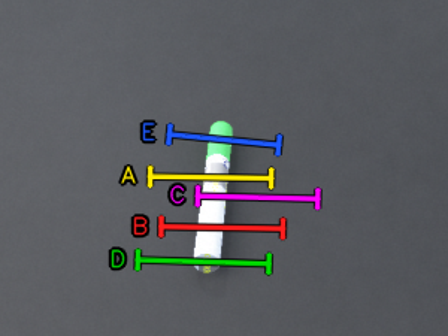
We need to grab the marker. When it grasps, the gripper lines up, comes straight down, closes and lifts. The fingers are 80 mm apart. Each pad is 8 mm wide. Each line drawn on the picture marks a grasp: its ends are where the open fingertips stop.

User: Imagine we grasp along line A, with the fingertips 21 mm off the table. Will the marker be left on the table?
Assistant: Yes.
